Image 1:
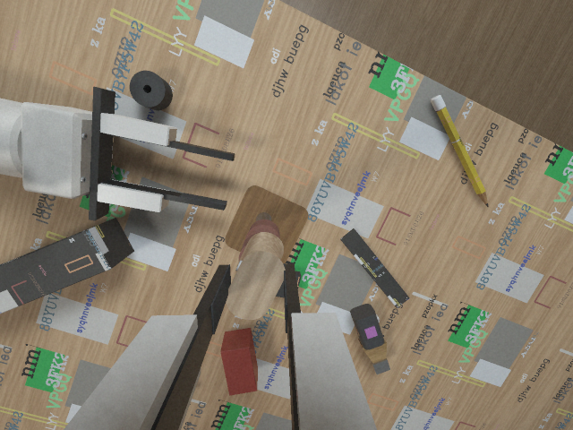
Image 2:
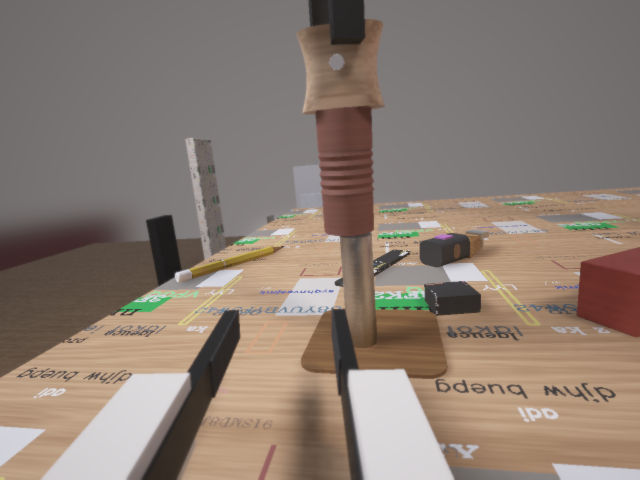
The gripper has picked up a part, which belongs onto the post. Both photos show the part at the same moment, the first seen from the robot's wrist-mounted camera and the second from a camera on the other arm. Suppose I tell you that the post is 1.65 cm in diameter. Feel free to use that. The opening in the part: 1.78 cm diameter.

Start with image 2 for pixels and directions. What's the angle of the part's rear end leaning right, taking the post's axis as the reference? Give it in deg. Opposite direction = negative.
1
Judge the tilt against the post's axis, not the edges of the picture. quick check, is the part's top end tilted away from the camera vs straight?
no
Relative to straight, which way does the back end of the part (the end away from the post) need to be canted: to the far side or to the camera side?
Far side
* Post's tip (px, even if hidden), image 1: [263, 236]
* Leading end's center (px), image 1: [264, 234]
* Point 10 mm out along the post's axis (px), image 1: [263, 240]
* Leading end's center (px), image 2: [349, 230]
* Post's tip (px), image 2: [355, 234]
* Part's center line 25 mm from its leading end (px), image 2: [346, 180]
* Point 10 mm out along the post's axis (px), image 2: [354, 215]
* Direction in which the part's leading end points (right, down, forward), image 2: [0.07, 0.96, 0.26]
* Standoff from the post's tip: 2.7 mm
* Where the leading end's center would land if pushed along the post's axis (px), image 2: [349, 235]
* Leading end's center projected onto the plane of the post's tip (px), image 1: [264, 233]
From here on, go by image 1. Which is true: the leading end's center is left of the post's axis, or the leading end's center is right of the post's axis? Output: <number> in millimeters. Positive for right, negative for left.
0.4
